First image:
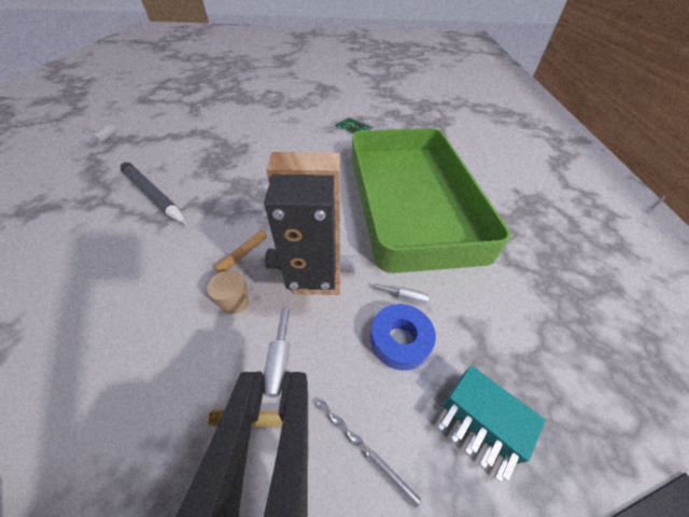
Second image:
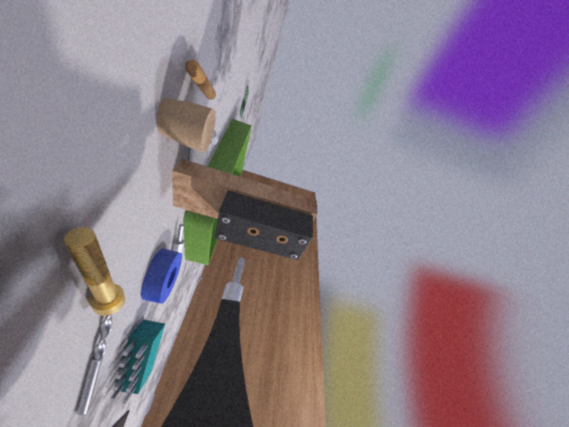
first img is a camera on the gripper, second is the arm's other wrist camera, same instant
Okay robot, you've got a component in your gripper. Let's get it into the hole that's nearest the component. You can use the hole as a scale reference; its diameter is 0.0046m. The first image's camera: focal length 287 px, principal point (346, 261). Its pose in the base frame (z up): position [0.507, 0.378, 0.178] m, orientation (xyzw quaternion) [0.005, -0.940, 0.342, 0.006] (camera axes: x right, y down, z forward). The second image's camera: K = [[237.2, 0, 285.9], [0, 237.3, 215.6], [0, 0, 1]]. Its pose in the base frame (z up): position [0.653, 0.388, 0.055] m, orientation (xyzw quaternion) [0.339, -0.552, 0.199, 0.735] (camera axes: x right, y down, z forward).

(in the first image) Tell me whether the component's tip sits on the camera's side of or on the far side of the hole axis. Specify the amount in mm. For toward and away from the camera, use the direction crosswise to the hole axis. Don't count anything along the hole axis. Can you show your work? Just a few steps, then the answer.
The first image: tip at (285, 308), hole at (298, 263)
The second image: tip at (241, 258), hole at (253, 231)
Let g be the gap along the axis, d the offset away from the first image's camera, and s the offset to the right in the first image
s ≈ -2.6 mm
In the first image it looks 22.0 mm out along the axis: 0.78 g + 0.63 d + 0.01 s = 22.0
In the second image it looks -2.7 mm across the axis (right is positive): -0.96 d - 0.27 s = -2.7
Solving: g = 25.4 mm, d = 3.5 mm
Answer: Far side, 3.5 mm

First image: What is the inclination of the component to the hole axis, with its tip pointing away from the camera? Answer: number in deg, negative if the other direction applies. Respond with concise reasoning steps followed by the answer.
If it were straight, the component would be seen about 60° from end-on
It's seen about 60° from end-on
Its back end leans 60 - 60 = 0°
Answer: 0
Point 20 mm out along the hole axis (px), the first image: (293, 295)
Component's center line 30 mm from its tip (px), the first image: (275, 372)
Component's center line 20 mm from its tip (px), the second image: (233, 290)
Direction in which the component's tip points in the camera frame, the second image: [0.08, -0.69, 0.72]
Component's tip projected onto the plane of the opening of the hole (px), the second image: (250, 227)
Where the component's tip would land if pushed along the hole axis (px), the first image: (292, 266)

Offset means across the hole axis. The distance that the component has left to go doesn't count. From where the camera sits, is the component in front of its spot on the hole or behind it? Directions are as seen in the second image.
in front

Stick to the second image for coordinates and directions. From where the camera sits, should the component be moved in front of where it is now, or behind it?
behind
